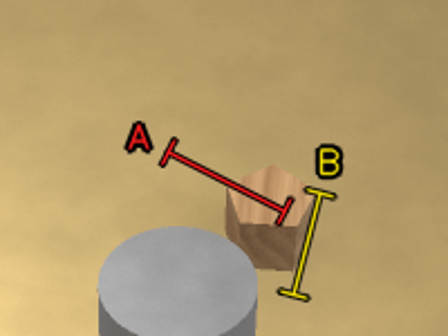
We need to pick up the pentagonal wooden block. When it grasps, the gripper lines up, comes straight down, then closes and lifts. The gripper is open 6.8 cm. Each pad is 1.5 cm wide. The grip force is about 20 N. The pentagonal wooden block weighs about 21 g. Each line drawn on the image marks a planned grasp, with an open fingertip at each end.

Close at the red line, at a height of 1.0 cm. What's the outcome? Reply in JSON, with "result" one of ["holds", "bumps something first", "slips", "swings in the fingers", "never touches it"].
{"result": "bumps something first"}
